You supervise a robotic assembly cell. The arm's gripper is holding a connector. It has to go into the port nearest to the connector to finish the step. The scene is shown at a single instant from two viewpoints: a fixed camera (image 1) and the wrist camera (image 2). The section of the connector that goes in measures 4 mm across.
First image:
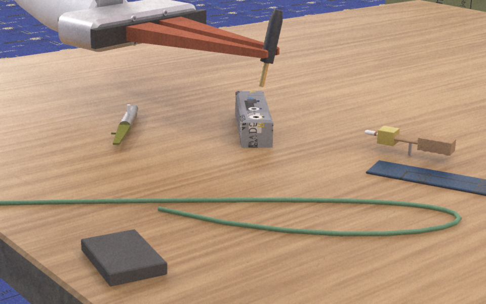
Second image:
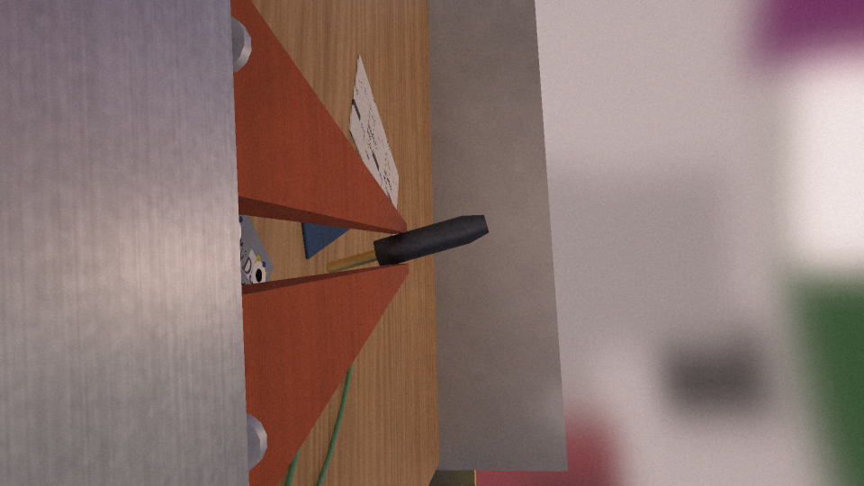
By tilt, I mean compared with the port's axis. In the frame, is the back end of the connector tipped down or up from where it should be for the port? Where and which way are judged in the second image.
up

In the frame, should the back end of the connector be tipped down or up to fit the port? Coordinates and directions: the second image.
down

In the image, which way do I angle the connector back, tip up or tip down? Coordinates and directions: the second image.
Tip up

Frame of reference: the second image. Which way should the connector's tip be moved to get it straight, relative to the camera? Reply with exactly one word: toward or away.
away

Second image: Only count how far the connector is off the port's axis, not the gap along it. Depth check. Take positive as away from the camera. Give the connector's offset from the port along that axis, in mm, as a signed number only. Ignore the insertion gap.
+3

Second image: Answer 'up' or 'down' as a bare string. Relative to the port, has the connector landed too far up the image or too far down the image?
up
